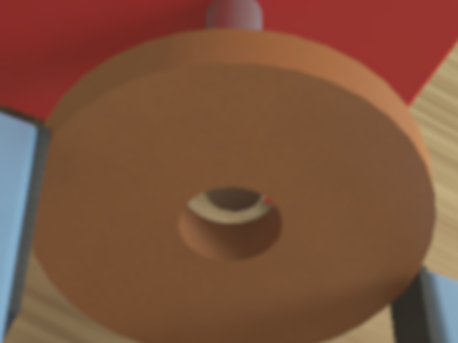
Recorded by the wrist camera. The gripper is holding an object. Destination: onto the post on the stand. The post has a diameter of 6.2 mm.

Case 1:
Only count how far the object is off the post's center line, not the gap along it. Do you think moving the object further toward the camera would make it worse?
Yes
